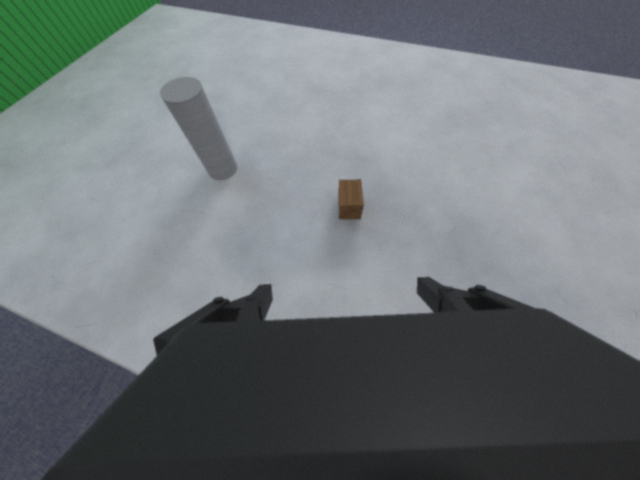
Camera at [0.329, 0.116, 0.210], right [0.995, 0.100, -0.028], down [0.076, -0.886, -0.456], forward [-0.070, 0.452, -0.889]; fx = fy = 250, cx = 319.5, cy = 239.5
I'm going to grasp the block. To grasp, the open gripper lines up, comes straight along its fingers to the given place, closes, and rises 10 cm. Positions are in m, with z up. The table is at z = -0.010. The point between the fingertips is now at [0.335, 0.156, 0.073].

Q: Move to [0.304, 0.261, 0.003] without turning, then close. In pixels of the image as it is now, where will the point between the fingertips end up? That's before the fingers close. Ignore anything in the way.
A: [314, 204]

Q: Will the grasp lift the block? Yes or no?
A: No

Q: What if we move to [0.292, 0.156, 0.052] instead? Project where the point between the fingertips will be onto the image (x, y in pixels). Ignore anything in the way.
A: [275, 292]

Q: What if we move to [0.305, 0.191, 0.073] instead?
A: [300, 230]
